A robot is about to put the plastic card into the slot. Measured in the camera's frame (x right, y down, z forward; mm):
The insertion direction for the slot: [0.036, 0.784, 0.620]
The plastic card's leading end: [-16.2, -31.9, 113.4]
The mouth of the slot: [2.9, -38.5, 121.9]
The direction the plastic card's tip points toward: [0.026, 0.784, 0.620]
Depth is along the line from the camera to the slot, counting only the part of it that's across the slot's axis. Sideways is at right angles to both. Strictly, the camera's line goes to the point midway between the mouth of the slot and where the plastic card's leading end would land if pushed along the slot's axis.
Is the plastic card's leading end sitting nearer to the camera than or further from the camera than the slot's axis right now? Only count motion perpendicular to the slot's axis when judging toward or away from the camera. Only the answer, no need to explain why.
nearer

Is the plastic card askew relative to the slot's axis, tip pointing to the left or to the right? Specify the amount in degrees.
left, 1 degree

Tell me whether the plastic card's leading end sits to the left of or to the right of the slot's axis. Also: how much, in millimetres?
left, 20 mm
